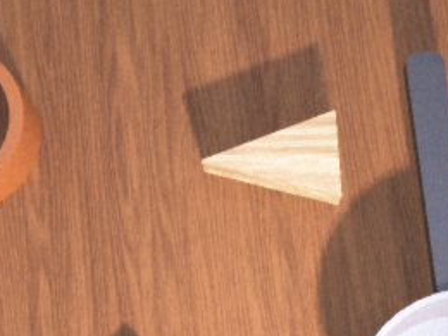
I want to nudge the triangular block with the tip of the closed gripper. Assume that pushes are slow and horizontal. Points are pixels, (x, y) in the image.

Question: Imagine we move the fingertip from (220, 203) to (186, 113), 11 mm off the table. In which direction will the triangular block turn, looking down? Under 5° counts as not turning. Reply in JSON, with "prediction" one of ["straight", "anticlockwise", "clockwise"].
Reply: {"prediction": "clockwise"}
